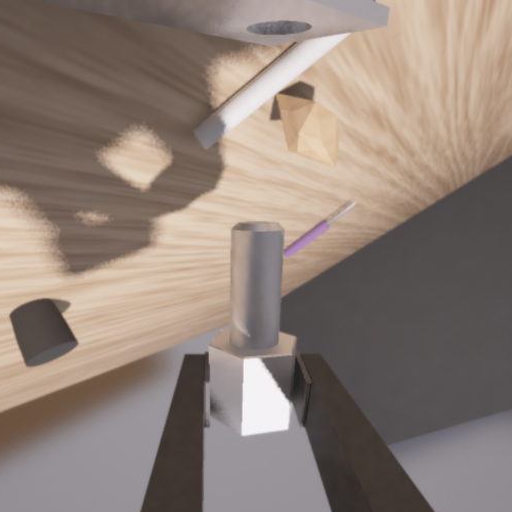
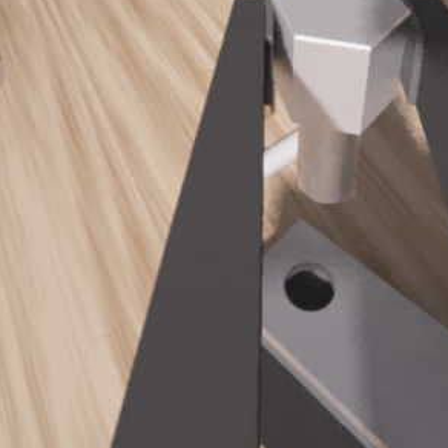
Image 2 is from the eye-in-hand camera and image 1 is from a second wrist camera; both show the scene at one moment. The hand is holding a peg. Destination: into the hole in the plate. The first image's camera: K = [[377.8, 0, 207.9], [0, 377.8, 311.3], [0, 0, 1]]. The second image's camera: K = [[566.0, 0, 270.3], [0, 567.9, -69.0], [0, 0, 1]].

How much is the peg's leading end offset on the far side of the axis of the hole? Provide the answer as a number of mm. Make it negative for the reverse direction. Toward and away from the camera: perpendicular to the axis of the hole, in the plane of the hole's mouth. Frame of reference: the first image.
-4

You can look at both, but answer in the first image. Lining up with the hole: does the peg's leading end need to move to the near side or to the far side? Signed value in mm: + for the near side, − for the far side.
-4

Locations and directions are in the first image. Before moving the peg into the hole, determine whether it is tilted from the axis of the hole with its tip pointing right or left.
Left

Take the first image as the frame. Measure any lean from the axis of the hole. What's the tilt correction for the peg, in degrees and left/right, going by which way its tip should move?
2° right

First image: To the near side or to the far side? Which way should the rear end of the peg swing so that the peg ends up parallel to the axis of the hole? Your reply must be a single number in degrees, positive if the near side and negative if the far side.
-10

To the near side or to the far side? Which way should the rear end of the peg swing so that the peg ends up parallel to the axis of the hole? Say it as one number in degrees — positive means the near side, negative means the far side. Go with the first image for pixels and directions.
-10
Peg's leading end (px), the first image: [257, 222]
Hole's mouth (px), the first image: [278, 28]
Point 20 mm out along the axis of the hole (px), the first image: [272, 120]
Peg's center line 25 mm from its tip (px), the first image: [255, 305]
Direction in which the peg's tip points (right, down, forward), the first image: [0.00, -0.96, -0.29]
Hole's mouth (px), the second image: [309, 285]
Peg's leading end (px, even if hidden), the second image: [325, 180]
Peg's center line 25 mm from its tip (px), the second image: [330, 117]
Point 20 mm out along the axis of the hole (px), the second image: [311, 238]
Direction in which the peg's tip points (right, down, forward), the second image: [0.00, 0.84, 0.54]
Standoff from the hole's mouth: 46 mm
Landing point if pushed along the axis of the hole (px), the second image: [319, 296]
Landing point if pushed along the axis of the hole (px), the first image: [269, 25]

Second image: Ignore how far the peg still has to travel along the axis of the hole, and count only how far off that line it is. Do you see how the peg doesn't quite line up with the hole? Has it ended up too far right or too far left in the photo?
It's ended up too far right.
